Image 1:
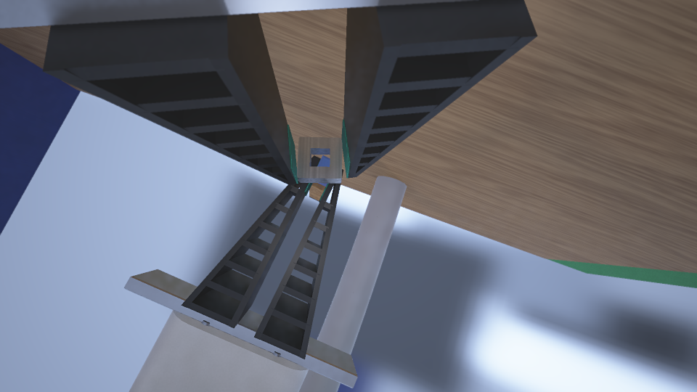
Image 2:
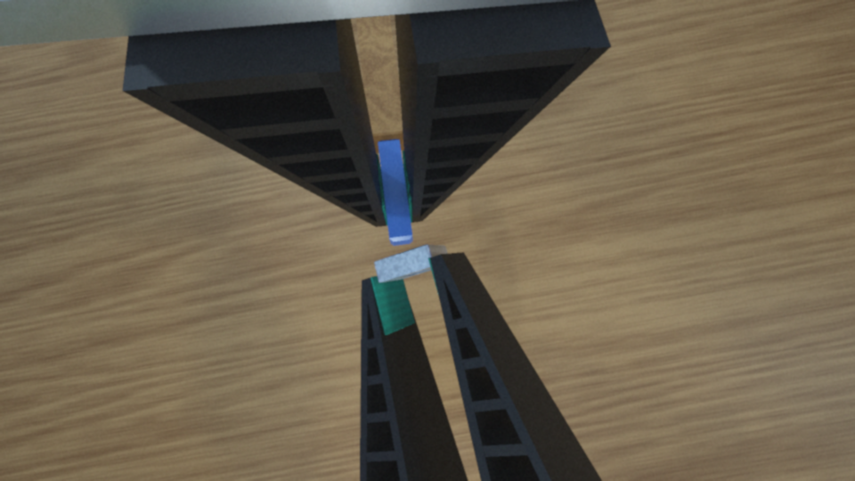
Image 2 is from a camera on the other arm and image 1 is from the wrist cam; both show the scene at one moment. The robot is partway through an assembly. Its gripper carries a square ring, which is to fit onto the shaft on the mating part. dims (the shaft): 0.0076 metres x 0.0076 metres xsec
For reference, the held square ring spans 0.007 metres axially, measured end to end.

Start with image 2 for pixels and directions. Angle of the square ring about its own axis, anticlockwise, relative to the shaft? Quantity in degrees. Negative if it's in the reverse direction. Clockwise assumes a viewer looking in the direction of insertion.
24
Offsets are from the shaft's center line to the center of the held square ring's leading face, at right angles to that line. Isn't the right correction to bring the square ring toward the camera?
No
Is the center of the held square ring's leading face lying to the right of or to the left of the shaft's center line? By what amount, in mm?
Right, 2.6 mm
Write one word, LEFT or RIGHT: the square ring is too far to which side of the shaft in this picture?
RIGHT
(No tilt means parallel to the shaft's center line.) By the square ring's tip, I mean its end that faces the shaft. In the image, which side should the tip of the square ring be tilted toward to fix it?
Right
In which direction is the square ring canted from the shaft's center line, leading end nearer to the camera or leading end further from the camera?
Nearer
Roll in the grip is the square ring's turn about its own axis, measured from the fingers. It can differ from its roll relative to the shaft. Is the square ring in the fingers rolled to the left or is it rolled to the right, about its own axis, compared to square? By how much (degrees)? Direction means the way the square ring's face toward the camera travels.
Right, 8°
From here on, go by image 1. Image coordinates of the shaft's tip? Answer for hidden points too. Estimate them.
(326, 165)
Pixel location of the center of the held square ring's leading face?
(320, 163)
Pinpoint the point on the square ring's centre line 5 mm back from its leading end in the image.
(320, 158)
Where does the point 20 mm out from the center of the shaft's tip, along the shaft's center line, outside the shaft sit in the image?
(329, 154)
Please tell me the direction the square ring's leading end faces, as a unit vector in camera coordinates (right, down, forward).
[-0.05, 0.27, 0.96]
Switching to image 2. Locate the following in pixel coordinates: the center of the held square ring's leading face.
(411, 253)
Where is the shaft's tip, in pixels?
(401, 242)
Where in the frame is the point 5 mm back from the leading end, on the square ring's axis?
(415, 267)
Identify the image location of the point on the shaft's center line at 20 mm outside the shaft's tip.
(409, 302)
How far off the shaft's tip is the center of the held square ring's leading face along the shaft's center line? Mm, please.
4.3 mm
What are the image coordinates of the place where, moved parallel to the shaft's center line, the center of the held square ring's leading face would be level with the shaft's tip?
(409, 240)
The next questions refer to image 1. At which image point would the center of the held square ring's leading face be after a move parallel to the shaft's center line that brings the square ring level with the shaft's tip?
(320, 165)
